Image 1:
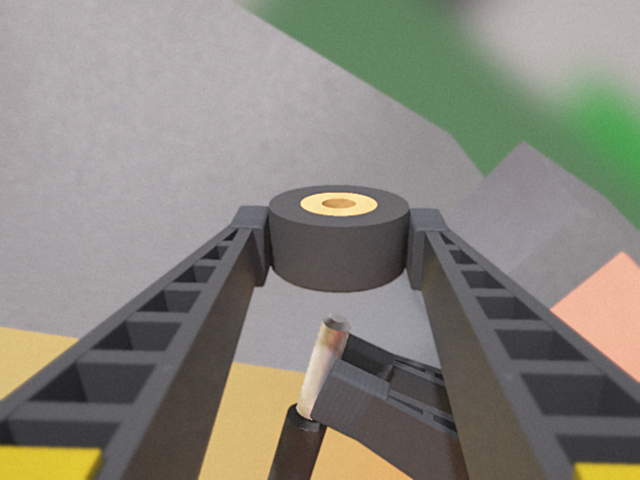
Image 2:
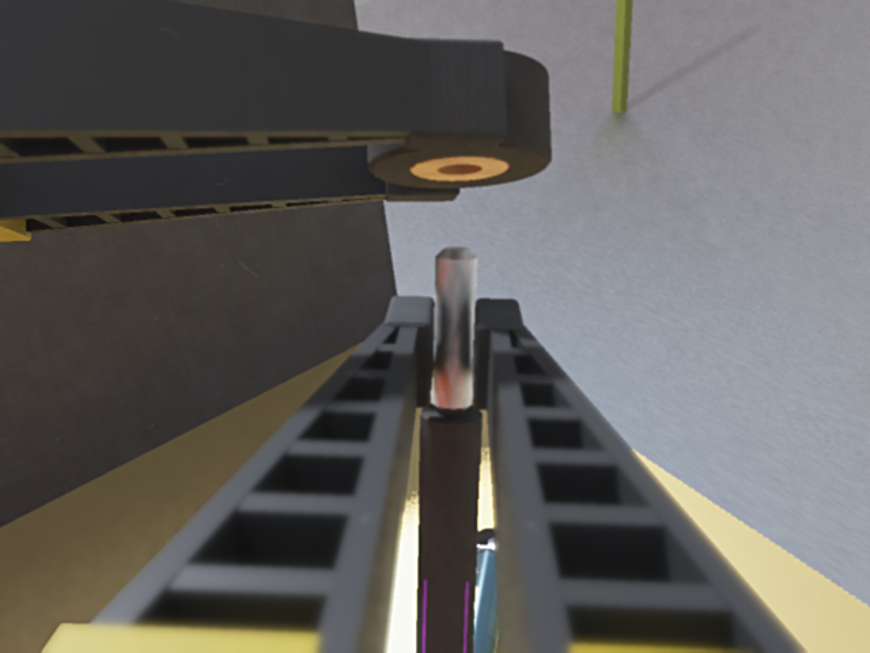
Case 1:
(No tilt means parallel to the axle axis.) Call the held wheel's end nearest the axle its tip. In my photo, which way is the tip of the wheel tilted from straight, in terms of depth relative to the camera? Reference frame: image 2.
Toward the camera
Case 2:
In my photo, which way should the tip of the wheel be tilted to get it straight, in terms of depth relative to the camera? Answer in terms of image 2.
Away from the camera
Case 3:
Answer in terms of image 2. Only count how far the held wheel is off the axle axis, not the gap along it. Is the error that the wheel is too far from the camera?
Yes
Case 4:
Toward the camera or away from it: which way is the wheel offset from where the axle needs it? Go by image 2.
Away
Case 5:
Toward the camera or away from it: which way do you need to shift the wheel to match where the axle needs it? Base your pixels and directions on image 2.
Toward
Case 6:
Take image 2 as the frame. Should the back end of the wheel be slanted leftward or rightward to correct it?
It should be slanted rightward.
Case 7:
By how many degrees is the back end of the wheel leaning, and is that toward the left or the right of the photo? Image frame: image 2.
4°, toward the left.
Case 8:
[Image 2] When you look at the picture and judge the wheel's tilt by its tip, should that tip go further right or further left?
The tip should go further left.
